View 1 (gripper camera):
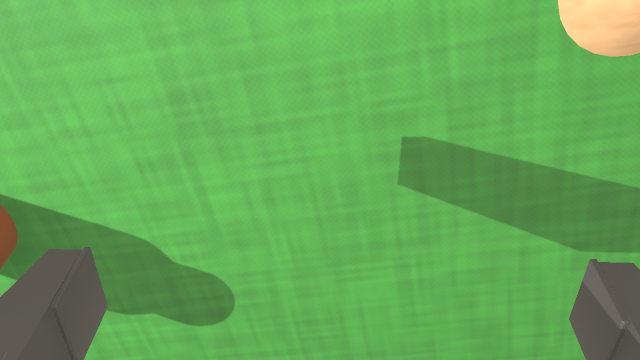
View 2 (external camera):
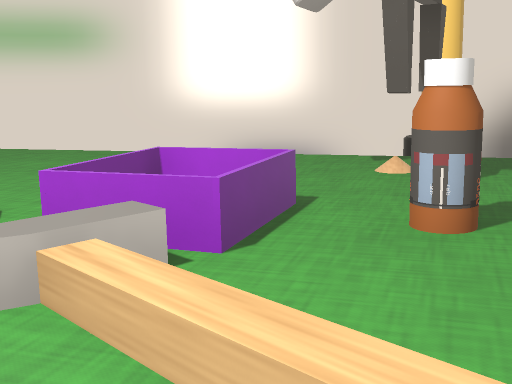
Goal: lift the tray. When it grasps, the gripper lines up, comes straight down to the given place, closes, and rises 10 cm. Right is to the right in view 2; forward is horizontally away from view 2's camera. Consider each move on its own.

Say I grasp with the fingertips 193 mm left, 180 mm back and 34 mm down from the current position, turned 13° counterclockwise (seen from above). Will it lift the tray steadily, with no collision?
No.

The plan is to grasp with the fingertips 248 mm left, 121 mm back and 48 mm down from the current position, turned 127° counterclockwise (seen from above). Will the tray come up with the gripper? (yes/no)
yes

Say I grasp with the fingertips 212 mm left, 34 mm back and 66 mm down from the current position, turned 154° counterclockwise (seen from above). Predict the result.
It slips out as the fingers close.
